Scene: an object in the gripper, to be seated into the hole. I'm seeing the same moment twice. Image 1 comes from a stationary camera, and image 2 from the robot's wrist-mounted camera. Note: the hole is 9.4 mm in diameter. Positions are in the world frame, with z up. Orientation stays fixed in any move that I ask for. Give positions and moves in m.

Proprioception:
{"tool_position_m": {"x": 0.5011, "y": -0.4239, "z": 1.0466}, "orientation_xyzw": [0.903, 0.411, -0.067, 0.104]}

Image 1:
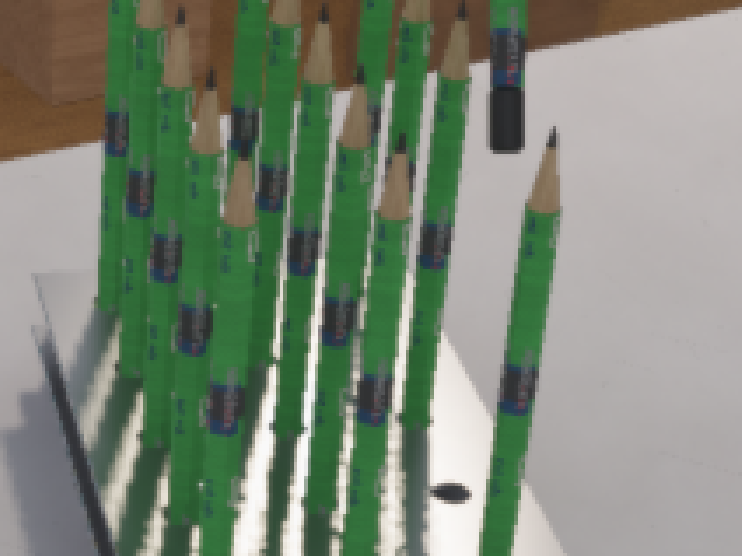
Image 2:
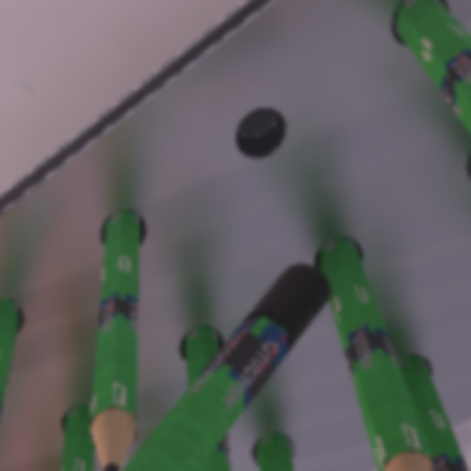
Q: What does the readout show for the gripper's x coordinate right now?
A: 0.5011 m

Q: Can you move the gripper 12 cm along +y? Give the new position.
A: {"x": 0.5011, "y": -0.3039, "z": 1.0466}
